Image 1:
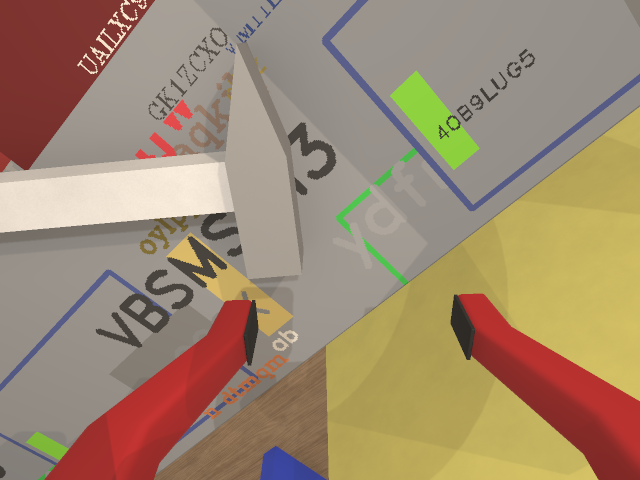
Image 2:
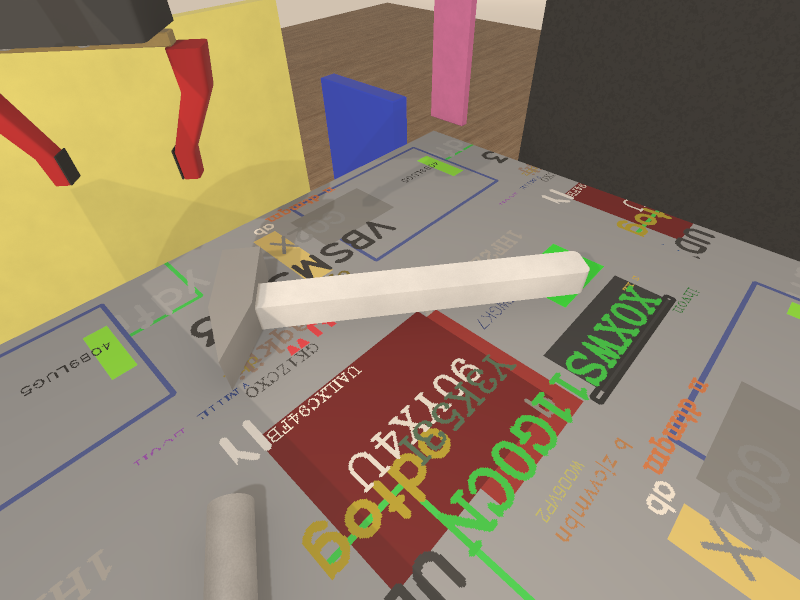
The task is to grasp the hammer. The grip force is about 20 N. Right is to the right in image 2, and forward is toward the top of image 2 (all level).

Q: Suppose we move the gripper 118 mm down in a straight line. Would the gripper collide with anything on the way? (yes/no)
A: yes
